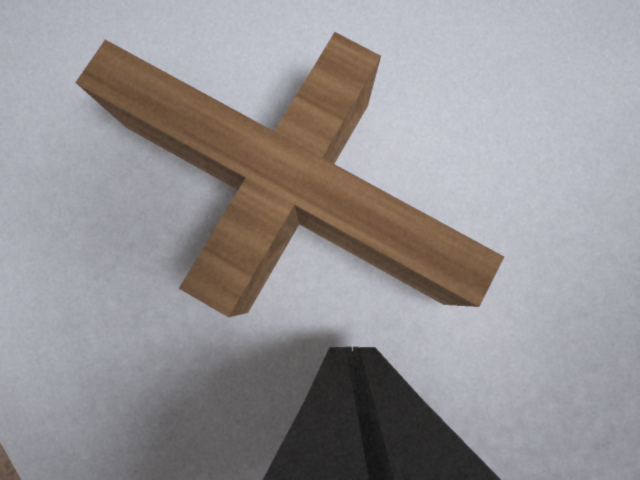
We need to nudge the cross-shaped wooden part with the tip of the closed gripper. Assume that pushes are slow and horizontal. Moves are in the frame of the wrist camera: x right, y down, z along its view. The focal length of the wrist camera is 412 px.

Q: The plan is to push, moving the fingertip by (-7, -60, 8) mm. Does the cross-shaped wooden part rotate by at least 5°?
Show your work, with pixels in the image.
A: The push goes from (351, 371) to (326, 174).
In the image, it goes mostly up.
The center of mass is at (288, 182).
The push's line passes right of the center of mass.
Pushing up, right of the center of mass, turns it counterclockwise.
Answer: Yes

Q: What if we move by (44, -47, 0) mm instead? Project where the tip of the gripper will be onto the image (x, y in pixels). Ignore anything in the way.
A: (498, 212)

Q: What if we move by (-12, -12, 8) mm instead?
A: (312, 326)
